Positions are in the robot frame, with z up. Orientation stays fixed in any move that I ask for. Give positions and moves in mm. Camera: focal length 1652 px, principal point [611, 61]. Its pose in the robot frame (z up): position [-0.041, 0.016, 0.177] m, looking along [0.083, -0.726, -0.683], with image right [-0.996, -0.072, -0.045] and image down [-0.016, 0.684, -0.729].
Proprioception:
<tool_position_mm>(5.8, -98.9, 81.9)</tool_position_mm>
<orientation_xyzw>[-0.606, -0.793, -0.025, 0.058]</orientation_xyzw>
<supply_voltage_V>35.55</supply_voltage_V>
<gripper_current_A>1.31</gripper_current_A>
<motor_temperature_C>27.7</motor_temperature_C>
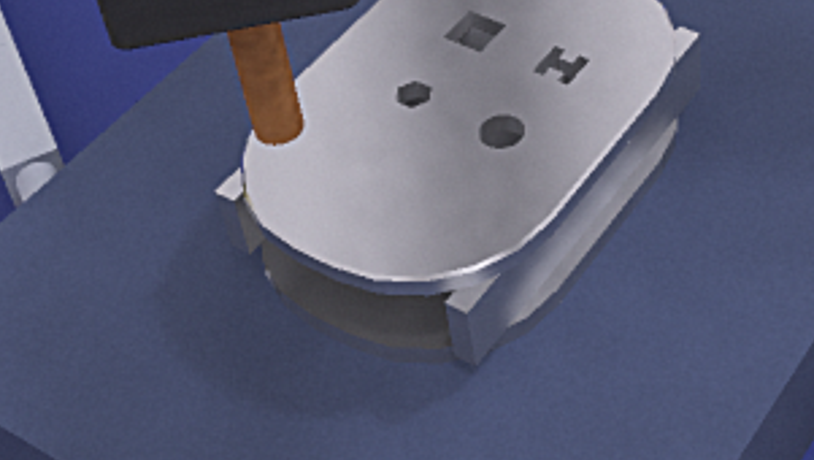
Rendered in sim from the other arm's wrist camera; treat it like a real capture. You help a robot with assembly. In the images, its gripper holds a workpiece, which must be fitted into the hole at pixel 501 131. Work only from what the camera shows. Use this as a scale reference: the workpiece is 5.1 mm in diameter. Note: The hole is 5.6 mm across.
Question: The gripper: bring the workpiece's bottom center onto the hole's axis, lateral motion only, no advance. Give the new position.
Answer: (-13.0, -118.8, 81.9)
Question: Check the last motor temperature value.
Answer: 27.7 C
